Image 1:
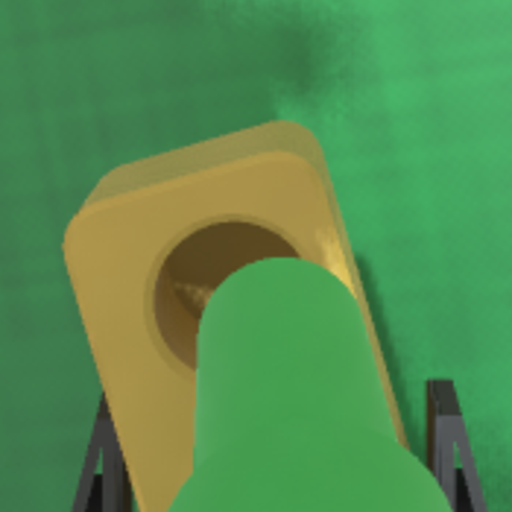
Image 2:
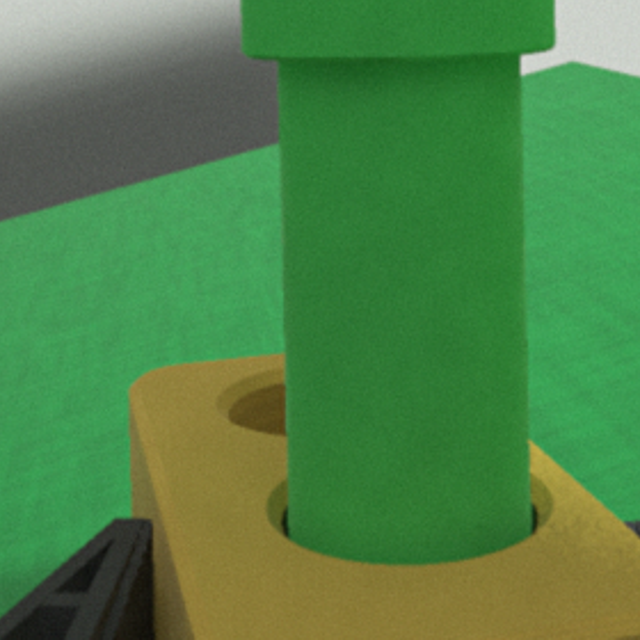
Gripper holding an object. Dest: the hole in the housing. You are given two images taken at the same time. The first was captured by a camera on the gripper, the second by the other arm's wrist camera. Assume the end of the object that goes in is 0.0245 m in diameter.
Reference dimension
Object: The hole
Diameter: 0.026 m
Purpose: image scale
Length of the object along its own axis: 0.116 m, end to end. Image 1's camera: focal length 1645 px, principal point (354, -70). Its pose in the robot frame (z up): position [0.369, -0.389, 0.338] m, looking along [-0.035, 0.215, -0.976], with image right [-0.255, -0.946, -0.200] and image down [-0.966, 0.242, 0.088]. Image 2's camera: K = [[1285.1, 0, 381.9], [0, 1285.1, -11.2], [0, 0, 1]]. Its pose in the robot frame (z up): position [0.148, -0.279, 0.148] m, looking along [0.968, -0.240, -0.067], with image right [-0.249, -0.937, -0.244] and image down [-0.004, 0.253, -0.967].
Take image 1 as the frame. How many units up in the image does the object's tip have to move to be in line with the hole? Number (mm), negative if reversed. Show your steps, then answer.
Leading end at (281, 334), hole at (233, 303)
Gap along the axis ≈ 21.8 mm
Pushed straight in, it lands at (284, 297)
Its miss has a component of 5.8 px up in the image
Scale that way ≈ 6.18 px/mm
Offset = 5.8 / 6.18 = 0.9 mm
Answer: -0.9
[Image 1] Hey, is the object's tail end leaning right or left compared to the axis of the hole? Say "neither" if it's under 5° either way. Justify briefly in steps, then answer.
Leading end at (281, 334)
50 mm back along its center line: (297, 471)
If it were straight, that would be at (271, 452)
The difference has a component of 26.0 px right
At about 8.53 px/mm, that's 26.0 / 8.53 = 3.0 mm
Its tail end leans asin(3.0 / 50) = 3° that way, so its leading end points left
Answer: neither
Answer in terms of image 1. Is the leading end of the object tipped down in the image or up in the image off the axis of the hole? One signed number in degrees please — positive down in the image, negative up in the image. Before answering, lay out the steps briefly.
Leading end at (281, 334)
50 mm back along its center line: (297, 471)
If it were straight, that would be at (271, 452)
The difference has a component of 20.0 px down in the image
At about 8.44 px/mm, that's 20.0 / 8.44 = 2.4 mm
Its tail end leans asin(2.4 / 50) = 3° that way, so its leading end points up in the image
Answer: -3
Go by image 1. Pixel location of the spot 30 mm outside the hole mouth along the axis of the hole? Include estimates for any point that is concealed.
(222, 357)
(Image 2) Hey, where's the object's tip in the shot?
(391, 222)
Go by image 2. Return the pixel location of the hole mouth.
(330, 396)
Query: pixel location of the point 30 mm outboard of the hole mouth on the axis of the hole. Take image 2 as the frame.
(325, 160)
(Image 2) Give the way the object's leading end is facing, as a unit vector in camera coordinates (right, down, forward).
[-0.04, 1.00, 0.06]
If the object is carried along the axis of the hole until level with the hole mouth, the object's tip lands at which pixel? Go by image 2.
(395, 392)
